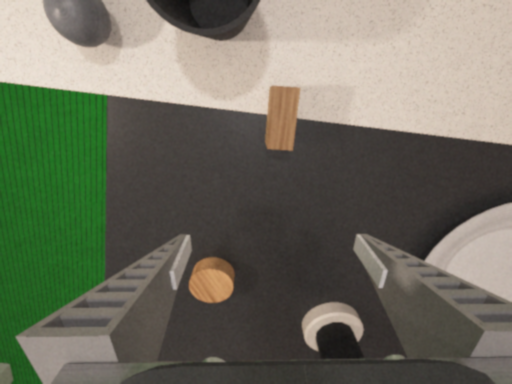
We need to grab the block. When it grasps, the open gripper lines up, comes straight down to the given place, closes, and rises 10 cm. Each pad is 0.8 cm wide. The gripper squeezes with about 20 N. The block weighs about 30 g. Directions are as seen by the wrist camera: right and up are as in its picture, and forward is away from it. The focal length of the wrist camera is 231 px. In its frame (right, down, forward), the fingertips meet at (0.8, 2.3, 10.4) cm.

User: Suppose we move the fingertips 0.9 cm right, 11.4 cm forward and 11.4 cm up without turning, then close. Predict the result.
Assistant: It's held firmly, and lifts cleanly.

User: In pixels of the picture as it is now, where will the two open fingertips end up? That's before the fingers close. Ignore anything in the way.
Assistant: (235, 95) and (313, 95)

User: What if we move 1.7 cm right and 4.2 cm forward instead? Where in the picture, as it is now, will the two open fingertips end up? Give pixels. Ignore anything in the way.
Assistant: (236, 227) and (352, 227)

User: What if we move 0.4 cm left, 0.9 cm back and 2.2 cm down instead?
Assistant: (175, 299) and (353, 298)

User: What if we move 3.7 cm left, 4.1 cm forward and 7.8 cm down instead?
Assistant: (151, 353) and (268, 351)

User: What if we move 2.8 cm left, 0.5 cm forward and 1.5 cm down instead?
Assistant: (134, 273) and (291, 272)

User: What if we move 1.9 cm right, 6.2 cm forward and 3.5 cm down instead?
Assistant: (242, 272) and (344, 271)

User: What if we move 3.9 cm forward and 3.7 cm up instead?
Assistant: (208, 169) and (327, 169)

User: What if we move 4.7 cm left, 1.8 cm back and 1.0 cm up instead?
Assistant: (50, 226) and (249, 226)

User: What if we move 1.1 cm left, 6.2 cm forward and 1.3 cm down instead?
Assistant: (199, 241) and (302, 241)
